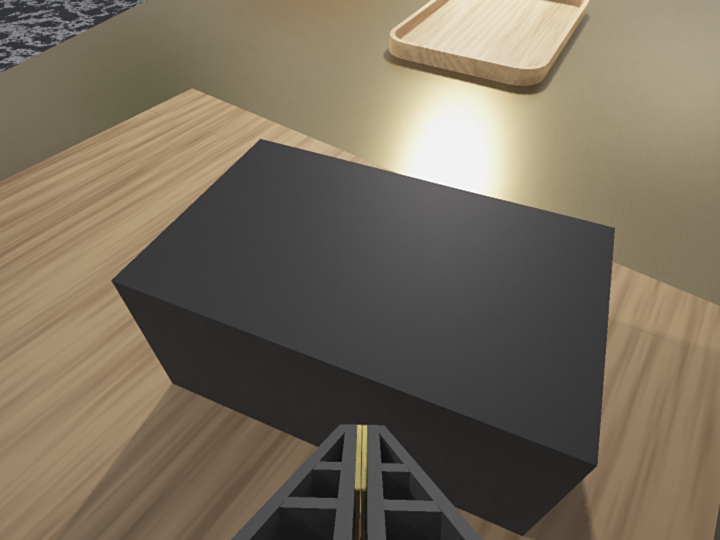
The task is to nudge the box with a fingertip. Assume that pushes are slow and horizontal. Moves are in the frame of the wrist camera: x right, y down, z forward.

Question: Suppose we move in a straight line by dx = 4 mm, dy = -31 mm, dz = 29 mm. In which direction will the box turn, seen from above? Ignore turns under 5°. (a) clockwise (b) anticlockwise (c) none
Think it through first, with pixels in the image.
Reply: The push goes from (361, 448) to (372, 319).
In the image, it goes mostly up.
The center of mass is at (374, 312). Projected to the push's height, it's at (377, 260).
The push's line passes through the center of mass.
Pushing up, through the center of mass, slides it with almost no turn.
Answer: c

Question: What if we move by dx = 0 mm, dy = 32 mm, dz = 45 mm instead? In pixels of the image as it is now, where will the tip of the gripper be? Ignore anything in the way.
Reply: (361, 486)

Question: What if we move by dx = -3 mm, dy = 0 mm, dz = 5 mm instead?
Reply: (351, 440)
